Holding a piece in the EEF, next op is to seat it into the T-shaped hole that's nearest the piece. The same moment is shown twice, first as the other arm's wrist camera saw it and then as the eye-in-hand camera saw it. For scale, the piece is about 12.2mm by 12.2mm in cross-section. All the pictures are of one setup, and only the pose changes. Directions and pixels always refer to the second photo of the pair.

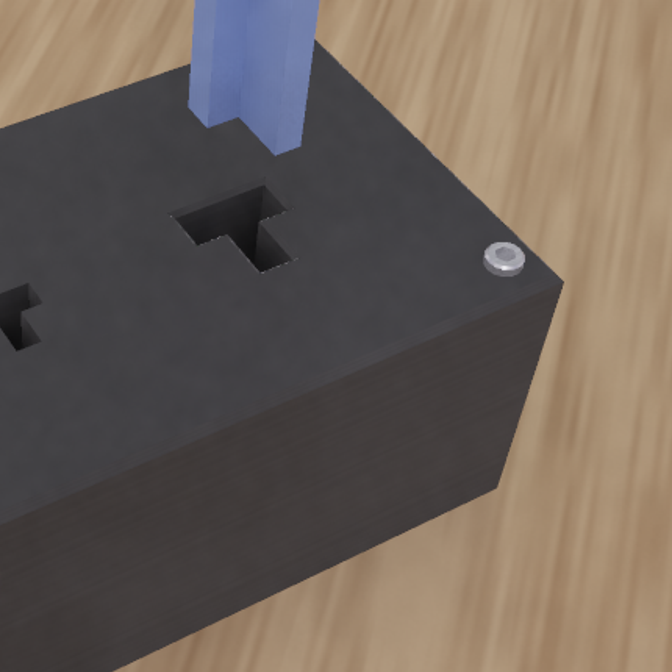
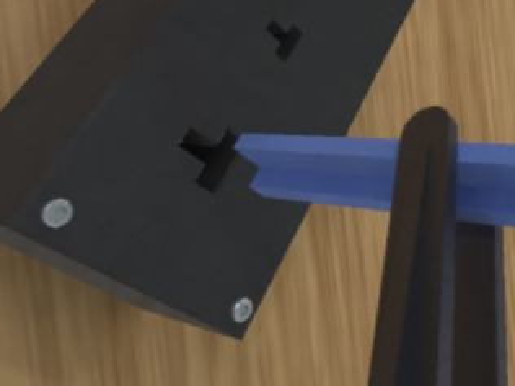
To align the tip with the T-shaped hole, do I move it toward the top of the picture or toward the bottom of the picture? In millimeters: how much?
0.0 mm

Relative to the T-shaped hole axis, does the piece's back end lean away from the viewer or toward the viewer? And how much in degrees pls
0°
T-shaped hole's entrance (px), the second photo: (209, 152)
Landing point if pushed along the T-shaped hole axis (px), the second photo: (209, 152)

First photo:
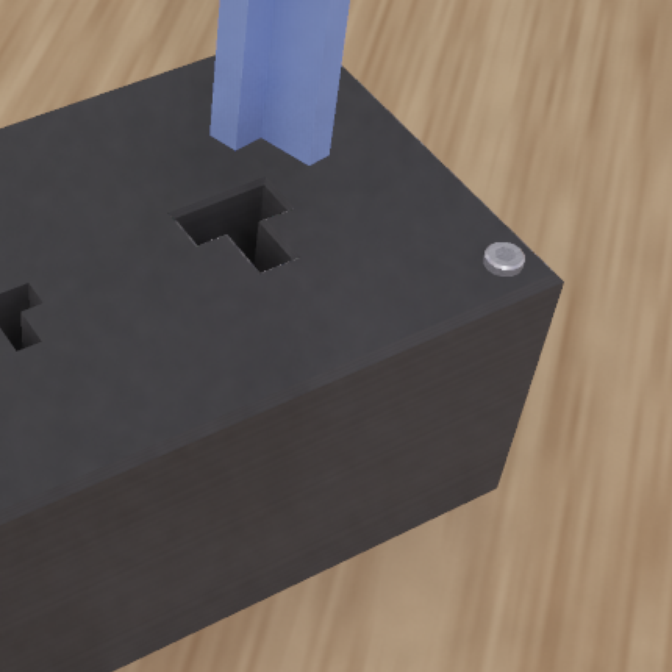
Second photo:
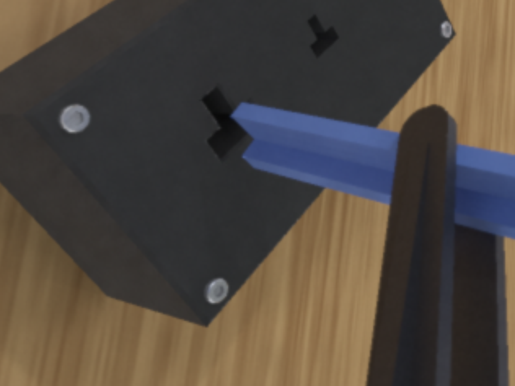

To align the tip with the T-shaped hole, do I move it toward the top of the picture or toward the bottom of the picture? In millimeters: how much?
Up, 2.1 mm

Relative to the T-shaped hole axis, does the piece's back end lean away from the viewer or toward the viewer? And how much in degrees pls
Away, 1°
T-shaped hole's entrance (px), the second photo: (227, 116)
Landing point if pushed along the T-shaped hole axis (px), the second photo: (215, 126)
